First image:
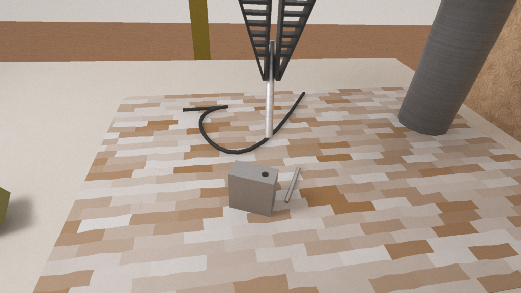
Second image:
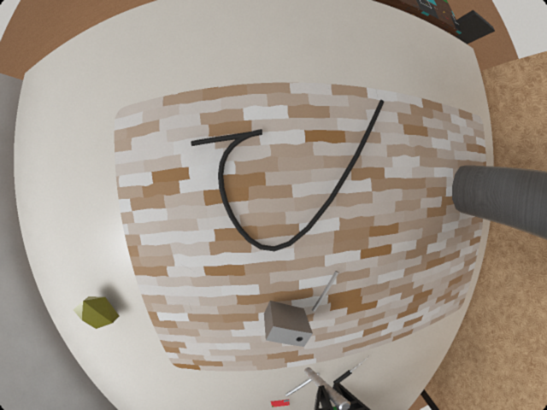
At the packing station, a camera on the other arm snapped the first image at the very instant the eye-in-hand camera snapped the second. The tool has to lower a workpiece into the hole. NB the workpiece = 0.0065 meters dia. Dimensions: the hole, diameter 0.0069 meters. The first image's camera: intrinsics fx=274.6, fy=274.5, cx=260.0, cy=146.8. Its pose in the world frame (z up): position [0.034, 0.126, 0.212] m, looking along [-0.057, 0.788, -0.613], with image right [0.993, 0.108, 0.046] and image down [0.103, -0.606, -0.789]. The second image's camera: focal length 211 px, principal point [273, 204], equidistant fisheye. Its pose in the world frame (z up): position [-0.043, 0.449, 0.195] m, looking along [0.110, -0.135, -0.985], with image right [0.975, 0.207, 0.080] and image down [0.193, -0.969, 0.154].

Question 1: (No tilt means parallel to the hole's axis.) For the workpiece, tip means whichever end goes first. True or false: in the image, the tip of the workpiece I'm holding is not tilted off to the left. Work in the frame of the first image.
True

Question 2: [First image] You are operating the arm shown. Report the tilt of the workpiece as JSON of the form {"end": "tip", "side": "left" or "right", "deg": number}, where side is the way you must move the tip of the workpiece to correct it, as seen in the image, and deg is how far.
{"end": "tip", "side": "left", "deg": 3}

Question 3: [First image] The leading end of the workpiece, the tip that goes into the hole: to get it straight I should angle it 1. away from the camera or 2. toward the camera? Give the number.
1
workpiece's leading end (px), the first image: [268, 138]
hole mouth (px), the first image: [265, 174]
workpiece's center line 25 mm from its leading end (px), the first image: [269, 106]
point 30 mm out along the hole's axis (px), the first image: [267, 147]
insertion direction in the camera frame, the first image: [-0.05, 0.79, 0.61]
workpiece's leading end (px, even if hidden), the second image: [307, 370]
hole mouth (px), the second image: [299, 339]
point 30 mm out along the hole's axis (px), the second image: [305, 361]
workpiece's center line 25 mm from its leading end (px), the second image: [316, 379]
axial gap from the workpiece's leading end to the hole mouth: 40.2 mm
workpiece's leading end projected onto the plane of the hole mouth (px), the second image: [299, 339]
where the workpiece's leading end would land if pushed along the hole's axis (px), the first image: [265, 175]

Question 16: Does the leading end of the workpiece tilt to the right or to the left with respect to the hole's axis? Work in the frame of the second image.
left

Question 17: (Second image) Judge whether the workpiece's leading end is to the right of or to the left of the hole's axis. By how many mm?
0.2 mm left
